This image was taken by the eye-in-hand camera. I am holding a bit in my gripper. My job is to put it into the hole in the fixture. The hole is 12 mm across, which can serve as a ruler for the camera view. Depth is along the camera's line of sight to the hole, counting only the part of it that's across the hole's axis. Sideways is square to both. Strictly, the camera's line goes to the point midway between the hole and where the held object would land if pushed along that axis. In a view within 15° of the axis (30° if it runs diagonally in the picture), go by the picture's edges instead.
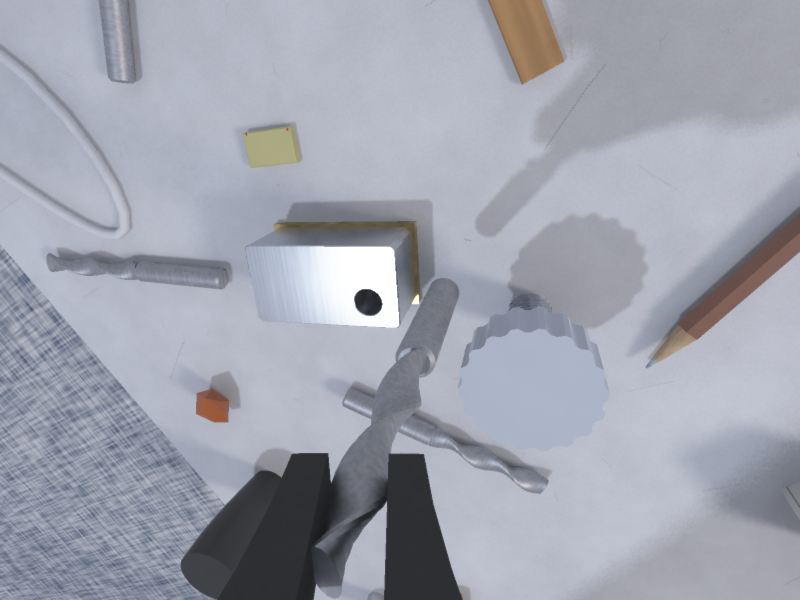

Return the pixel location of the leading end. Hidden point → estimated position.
(444, 291)
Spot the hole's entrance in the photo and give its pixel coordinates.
(367, 302)
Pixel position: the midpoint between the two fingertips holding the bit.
(359, 468)
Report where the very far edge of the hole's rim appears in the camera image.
(361, 313)
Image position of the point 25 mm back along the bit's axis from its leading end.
(431, 320)
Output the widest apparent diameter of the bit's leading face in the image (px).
24
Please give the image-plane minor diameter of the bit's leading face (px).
22
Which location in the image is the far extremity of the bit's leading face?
(438, 300)
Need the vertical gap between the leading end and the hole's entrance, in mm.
9
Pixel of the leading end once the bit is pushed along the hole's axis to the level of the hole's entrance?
(448, 281)
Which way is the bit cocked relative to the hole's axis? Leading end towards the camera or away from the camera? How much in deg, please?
0°
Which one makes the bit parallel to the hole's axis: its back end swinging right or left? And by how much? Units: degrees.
0°
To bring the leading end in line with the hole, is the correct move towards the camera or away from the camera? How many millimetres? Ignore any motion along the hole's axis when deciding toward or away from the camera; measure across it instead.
26 mm away
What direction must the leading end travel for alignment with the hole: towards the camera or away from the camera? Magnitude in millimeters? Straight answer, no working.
26 mm away
